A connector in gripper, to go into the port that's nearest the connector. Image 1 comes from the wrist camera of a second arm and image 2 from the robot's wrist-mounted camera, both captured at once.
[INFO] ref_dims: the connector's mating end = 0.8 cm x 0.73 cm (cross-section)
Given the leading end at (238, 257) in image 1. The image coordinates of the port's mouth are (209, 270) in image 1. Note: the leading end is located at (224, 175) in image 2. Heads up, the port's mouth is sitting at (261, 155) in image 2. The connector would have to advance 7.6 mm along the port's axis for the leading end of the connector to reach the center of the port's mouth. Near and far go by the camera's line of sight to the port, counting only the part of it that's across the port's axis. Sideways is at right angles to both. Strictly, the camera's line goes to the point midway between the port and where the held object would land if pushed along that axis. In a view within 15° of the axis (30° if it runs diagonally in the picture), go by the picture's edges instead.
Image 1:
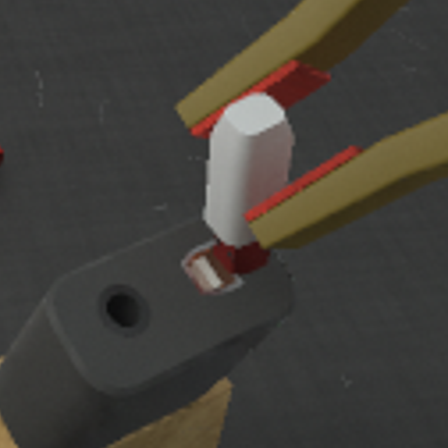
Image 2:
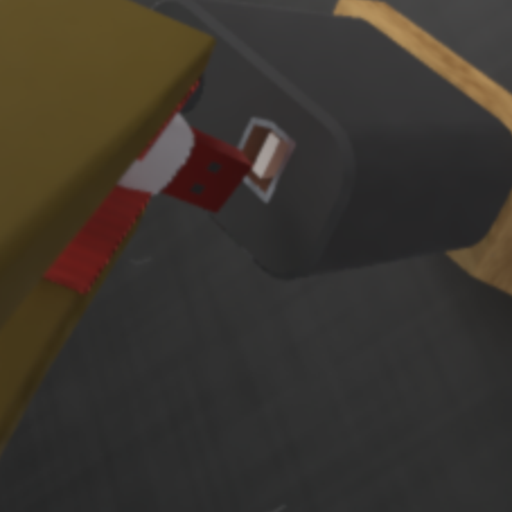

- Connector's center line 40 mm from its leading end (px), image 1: (253, 118)
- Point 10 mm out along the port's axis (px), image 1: (230, 247)
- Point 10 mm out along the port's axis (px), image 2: (208, 157)
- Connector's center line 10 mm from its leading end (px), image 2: (170, 152)
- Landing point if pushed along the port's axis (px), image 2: (264, 173)
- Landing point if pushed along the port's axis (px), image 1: (222, 274)

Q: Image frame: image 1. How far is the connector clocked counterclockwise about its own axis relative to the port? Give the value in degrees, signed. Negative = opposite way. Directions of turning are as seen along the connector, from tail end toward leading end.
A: -1.3

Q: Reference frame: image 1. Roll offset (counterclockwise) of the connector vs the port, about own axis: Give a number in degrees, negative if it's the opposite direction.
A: -1.3

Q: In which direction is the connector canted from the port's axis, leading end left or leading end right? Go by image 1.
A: Right

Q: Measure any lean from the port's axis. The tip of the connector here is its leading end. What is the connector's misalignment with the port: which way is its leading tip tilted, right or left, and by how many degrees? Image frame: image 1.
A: Right, 18.9 degrees

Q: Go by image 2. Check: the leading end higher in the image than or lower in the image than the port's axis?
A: Lower

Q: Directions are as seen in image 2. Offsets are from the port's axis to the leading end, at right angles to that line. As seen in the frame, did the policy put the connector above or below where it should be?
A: Below

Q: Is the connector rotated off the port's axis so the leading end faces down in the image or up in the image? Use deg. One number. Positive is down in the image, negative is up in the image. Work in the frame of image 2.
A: 19.7

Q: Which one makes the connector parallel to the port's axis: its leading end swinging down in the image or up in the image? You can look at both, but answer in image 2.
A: Up
